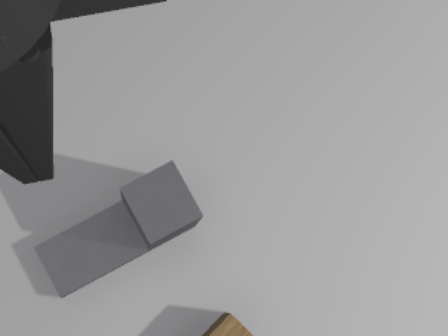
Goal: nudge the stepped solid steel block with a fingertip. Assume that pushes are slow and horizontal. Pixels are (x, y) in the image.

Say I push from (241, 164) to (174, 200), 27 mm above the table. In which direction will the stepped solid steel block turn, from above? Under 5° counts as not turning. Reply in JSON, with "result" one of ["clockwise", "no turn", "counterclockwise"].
{"result": "no turn"}
